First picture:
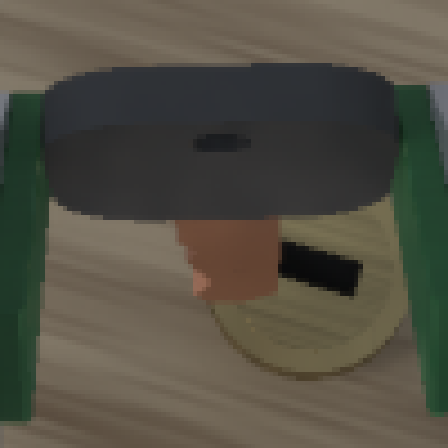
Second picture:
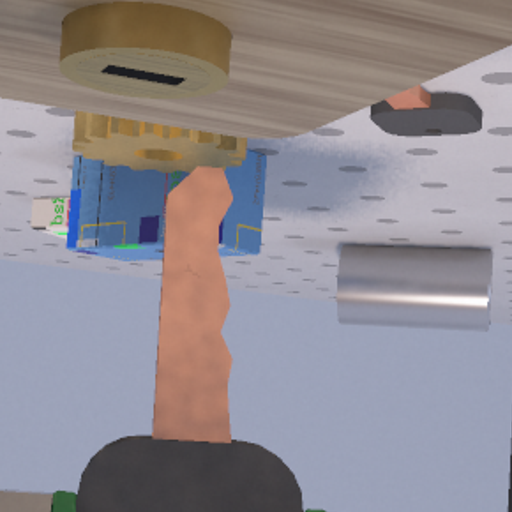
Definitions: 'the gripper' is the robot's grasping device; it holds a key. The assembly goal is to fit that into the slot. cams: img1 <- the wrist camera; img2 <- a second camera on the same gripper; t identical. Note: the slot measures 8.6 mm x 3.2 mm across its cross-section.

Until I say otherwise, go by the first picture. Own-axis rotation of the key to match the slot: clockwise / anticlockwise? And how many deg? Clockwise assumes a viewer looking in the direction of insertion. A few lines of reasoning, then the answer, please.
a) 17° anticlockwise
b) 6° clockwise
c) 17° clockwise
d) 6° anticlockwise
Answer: Across its leading end, its midline runs from (210, 286) to (240, 285)
Matched to the slot, that would run from (211, 282) to (240, 290)
So it's rolled about 17° anticlockwise
Final answer: c
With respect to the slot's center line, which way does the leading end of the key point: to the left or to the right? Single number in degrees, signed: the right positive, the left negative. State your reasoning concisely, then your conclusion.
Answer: Leading end at (225, 286)
50 mm back along its center line: (218, 94)
If it were straight, that would be at (234, 146)
The difference has a component of 15.3 px to the left
At about 16.35 px/mm, that's 15.3 / 16.35 = 0.9 mm
Its tail end leans asin(0.9 / 50) = 1° that way, so its leading end points to the right
Final answer: 1
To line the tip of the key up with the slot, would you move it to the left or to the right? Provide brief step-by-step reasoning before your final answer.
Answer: Leading end at (225, 286), slot at (309, 266)
Gap along the axis ≈ 10.0 mm
Pushed straight in, it lands at (224, 306)
Its miss has a component of 85.9 px to the left
Scale that way ≈ 11.84 px/mm
Offset = 85.9 / 11.84 = 7.3 mm
Final answer: Right
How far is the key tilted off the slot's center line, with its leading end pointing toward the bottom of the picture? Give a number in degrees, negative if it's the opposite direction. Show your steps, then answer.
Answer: Leading end at (225, 286)
50 mm back along its center line: (218, 94)
If it were straight, that would be at (234, 146)
The difference has a component of 53.0 px toward the top of the picture
At about 16.0 px/mm, that's 53.0 / 16.0 = 3.3 mm
Its tail end leans asin(3.3 / 50) = 4° that way, so its leading end points toward the bottom of the picture
Final answer: 4
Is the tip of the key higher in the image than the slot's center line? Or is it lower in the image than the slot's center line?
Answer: Lower
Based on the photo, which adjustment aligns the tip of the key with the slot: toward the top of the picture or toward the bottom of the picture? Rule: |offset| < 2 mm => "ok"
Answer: Up
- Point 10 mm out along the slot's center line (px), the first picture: (315, 244)
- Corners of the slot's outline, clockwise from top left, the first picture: (265, 234), (363, 262), (354, 298), (255, 269)
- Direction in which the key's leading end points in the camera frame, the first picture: [0.03, 0.40, 0.92]
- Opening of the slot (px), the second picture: (143, 75)
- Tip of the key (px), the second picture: (209, 169)
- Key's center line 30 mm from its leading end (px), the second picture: (191, 464)
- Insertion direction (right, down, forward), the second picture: [0.07, -0.99, 0.07]
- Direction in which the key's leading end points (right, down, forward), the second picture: [0.06, -1.00, 0.00]
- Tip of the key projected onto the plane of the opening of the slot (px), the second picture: (216, 72)
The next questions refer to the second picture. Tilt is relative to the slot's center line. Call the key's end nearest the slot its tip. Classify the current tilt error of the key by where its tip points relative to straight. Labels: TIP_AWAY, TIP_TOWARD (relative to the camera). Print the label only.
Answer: TIP_TOWARD
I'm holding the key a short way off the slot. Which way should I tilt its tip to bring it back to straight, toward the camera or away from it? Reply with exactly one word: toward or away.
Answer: away
